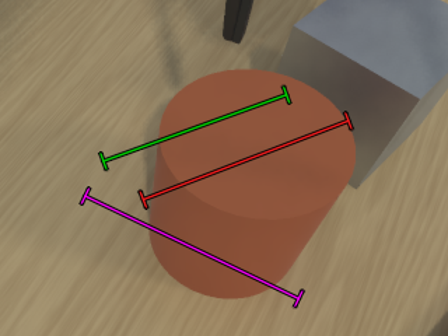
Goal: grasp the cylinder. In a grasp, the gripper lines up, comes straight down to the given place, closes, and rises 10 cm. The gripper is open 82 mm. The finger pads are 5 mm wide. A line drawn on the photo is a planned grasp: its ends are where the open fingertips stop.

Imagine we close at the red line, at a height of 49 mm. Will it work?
Yes.
